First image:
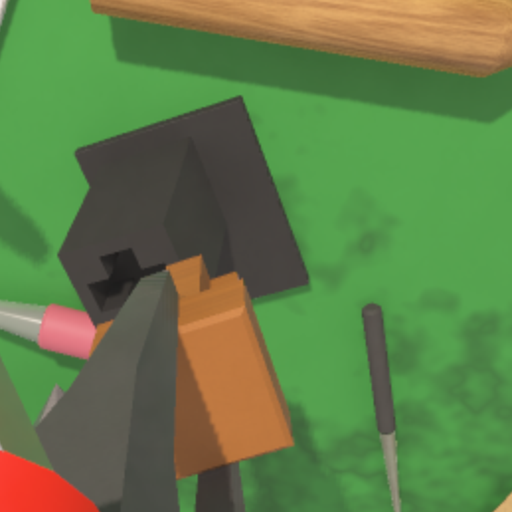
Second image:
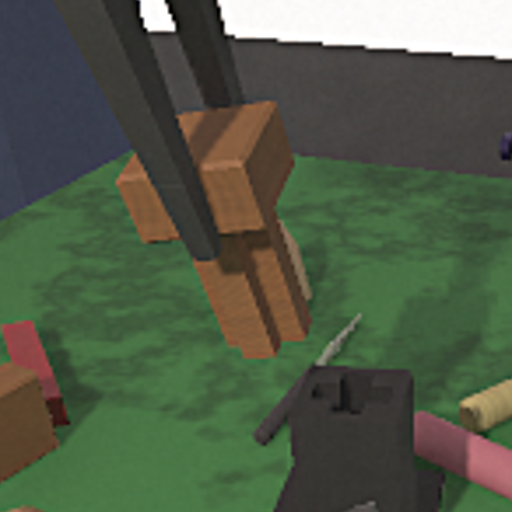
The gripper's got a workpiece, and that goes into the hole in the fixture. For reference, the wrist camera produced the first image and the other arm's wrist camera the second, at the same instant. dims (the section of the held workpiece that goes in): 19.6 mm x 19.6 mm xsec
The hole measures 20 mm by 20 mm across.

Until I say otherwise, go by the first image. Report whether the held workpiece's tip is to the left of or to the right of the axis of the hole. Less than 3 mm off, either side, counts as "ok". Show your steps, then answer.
Tip at [199, 301], hole at [132, 288]
Gap along the axis ≈ 15.1 mm
Pushed straight in, it lands at [207, 265]
Its miss has a component of 65.7 px to the right
Scale that way ≈ 4.35 px/mm
Offset = 65.7 / 4.35 = 15.1 mm
Final answer: right

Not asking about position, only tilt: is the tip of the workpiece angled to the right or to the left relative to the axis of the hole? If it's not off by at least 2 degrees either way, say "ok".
left

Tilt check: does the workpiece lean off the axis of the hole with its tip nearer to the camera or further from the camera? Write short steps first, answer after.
If it were straight, the workpiece would be seen about 34° from end-on
It's seen about 21° from end-on
Its rear end leans 34 - 21 = 13° nearer to the camera, so its tip points further from the camera
Final answer: further

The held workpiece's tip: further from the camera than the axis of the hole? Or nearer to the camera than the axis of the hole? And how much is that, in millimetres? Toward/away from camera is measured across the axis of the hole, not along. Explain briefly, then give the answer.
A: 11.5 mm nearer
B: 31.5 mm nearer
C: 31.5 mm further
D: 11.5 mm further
The first image: tip at [199, 301], hole at [132, 288]
The second image: tip at [270, 333], hole at [352, 392]
Let g be the gap along the axis, d the offset away from the first image's camera, and s the offset to the right in the first image
s ≈ 15.1 mm
In the first image it looks -1.9 mm out along the axis: 0.56 g + 0.83 d - 0.05 s = -1.9
In the second image it looks 15.0 mm out along the axis: 0.87 g + 0.32 d + 0.37 s = 15.0
Solving: g = 15.1 mm, d = -11.5 mm
Final answer: A
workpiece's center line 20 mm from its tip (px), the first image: [196, 338]
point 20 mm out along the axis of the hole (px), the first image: [115, 337]
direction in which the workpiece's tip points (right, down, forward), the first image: [0.00, -0.39, 0.92]
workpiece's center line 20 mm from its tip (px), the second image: [242, 259]
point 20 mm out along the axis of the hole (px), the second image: [347, 317]
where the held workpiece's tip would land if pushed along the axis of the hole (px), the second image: [277, 389]

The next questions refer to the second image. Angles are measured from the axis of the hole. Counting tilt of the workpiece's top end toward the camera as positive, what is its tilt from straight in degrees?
6°

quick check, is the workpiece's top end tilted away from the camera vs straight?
no

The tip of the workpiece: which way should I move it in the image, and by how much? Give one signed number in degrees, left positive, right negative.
12°

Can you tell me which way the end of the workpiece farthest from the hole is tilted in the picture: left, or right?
Left
